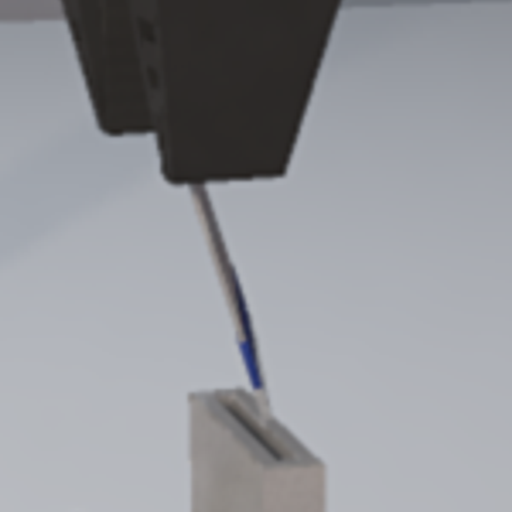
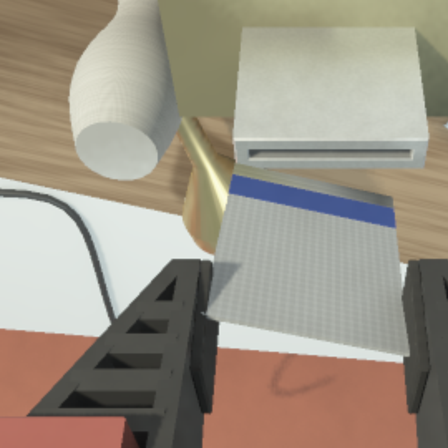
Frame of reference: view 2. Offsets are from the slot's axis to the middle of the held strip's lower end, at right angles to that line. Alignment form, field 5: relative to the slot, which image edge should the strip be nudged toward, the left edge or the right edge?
Right edge
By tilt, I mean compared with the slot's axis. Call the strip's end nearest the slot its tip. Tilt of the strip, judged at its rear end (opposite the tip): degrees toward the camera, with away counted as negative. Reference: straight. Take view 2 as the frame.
17°
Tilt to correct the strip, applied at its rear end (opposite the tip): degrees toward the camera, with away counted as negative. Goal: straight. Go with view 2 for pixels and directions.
-17°
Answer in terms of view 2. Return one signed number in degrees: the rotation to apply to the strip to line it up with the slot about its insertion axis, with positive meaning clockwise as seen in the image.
-13
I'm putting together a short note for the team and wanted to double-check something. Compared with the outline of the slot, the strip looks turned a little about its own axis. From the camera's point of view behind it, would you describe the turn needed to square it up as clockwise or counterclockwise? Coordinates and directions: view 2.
Counterclockwise
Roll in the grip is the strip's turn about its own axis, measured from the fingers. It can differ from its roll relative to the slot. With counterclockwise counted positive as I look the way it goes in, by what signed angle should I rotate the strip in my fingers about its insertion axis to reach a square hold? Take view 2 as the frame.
13°
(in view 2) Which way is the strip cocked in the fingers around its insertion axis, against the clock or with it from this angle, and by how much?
With the clock, 13°
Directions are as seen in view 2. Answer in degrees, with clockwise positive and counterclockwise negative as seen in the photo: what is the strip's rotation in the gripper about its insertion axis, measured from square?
+13°
